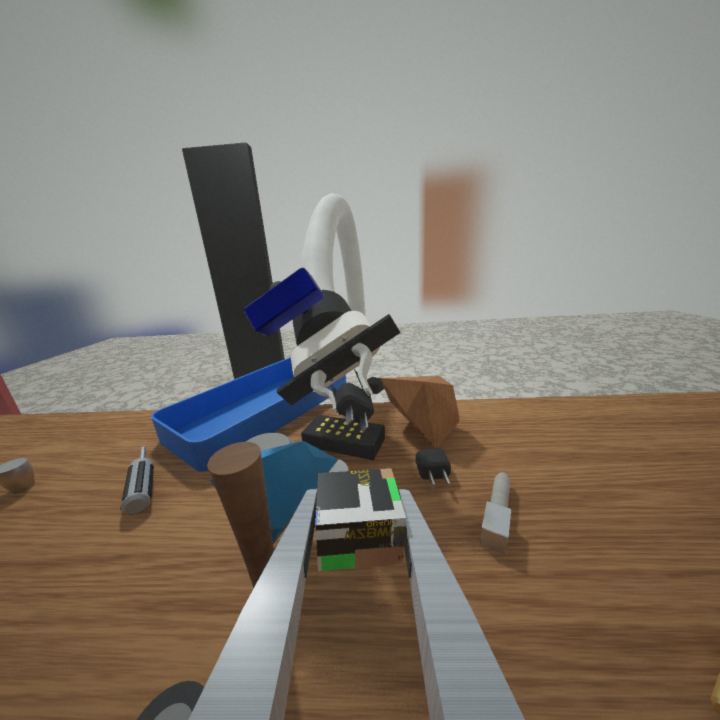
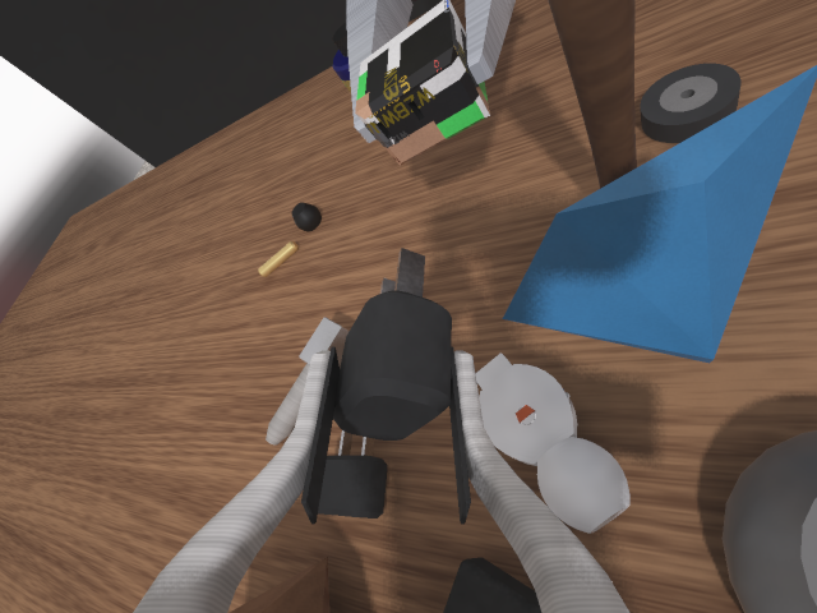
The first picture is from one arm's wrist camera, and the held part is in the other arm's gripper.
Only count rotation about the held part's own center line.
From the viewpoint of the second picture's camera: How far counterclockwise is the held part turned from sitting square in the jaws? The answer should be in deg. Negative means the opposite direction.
-23
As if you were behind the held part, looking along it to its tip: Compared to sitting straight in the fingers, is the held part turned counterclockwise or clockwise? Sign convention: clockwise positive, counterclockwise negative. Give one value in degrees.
23
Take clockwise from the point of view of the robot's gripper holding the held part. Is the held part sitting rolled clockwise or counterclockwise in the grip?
clockwise
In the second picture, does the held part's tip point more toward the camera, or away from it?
away
